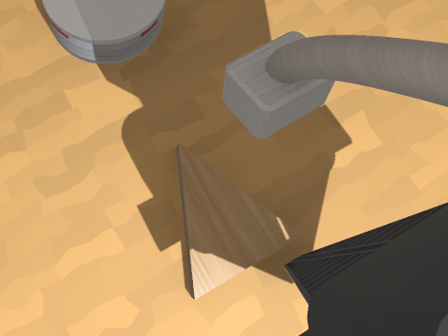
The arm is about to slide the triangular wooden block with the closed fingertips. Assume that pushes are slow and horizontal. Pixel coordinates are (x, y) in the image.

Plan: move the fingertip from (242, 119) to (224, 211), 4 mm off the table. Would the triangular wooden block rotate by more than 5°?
No.
